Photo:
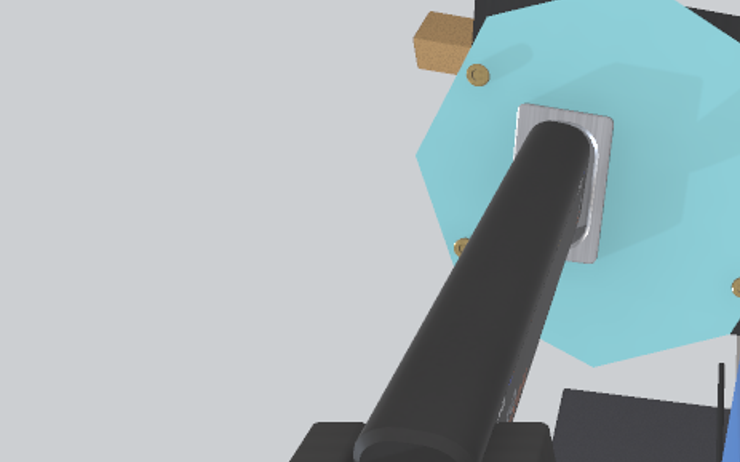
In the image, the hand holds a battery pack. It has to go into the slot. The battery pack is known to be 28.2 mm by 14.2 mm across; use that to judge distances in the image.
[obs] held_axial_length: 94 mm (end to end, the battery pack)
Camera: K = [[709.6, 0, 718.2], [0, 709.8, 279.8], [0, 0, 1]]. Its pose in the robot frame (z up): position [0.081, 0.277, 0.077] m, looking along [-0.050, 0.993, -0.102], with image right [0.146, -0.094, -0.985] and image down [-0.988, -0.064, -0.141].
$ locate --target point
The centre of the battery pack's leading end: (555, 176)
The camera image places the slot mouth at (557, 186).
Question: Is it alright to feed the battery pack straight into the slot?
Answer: Not yet. Tilt the battery pack's tail end 3 degrees right and 19 degrees up in the image, pivoting on its leading end. Twist it 4 degrees counterclockwise, as seen from its tail end. Move the battery pack 0.3 cm down in the image. Then push it straight in.
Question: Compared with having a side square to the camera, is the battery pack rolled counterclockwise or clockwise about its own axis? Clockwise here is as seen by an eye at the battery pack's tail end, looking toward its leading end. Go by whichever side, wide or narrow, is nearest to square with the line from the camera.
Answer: counterclockwise
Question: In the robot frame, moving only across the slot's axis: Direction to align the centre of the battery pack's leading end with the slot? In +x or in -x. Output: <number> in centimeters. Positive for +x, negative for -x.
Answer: -0.3
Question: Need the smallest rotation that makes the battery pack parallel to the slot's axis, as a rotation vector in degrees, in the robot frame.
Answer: [0, 0, 20]
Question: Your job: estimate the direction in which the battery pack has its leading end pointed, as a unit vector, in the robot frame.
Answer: [0.52, 0.86, -0.01]
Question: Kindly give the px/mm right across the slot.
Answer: 4.2
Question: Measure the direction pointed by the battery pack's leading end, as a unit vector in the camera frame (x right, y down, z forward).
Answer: [0.00, -0.57, 0.83]
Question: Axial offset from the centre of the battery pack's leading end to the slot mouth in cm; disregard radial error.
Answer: Hard to tell from nearly end-on: about 0 to 1.3 cm. A side view would settle it.
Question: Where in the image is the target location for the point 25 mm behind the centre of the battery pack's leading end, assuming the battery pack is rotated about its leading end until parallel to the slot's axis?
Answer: (535, 191)
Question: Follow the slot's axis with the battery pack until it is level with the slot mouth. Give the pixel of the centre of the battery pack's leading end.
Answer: (559, 174)
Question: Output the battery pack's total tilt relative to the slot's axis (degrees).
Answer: 20 degrees
